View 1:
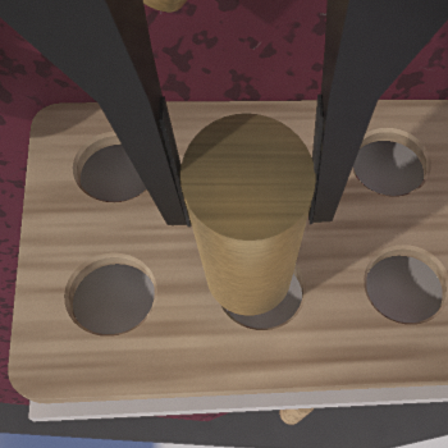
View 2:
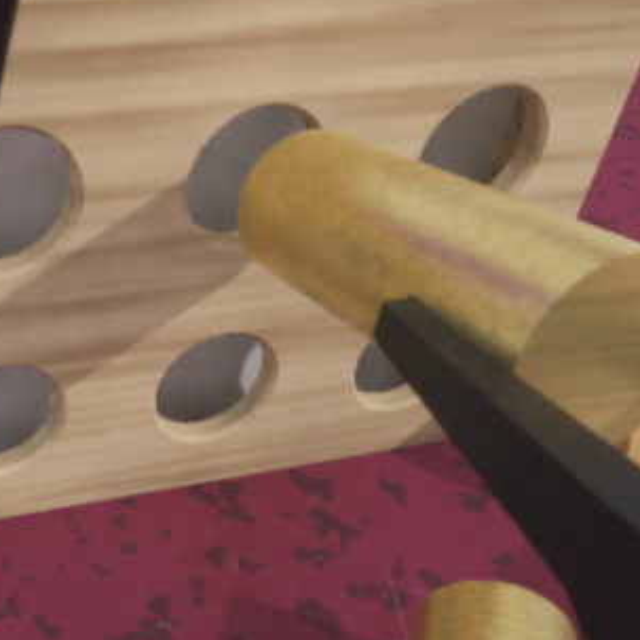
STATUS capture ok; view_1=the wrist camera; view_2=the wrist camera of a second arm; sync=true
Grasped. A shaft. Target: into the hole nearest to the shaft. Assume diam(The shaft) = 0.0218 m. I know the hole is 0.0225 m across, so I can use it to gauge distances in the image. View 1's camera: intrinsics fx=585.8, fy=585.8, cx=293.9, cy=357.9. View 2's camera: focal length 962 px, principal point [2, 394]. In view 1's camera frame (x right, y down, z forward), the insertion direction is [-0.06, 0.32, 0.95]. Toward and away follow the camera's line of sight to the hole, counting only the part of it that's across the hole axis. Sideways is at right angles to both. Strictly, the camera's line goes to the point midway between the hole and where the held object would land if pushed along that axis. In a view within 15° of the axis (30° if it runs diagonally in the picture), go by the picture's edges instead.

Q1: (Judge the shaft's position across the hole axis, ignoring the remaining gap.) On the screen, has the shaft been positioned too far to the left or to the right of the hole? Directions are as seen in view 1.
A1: It has been positioned too far to the left.
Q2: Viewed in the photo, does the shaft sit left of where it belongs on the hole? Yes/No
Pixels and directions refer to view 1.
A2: Yes
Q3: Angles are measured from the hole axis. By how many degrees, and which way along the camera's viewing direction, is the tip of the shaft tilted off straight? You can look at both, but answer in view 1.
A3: 10° away from the camera
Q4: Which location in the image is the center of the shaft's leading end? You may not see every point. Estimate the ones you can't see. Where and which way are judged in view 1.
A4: [249, 273]
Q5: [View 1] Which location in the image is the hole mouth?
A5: [262, 288]
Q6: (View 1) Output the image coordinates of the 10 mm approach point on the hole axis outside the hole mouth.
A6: [262, 271]
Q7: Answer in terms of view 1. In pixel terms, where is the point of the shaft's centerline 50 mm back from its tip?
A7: [248, 191]
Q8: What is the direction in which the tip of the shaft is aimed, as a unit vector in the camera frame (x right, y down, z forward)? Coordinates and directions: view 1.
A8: [-0.07, 0.14, 0.99]
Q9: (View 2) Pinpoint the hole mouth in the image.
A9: [256, 180]
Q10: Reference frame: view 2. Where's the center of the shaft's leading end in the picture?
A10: [305, 204]
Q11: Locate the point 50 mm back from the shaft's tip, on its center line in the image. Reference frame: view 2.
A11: [563, 336]
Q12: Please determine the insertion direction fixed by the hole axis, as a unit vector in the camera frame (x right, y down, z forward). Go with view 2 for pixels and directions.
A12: [-0.26, -0.59, 0.76]
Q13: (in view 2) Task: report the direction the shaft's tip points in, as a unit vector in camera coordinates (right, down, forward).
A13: [-0.25, -0.44, 0.86]
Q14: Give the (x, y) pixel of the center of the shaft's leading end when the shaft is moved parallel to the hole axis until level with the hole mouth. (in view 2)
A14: [276, 179]
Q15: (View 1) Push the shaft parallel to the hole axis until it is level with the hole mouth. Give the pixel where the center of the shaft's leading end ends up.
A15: [249, 288]
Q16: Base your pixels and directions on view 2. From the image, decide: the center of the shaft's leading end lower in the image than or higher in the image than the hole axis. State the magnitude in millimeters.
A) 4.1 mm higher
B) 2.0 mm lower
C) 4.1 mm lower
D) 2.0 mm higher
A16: D
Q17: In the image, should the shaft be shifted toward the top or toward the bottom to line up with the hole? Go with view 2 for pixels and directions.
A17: Toward the bottom
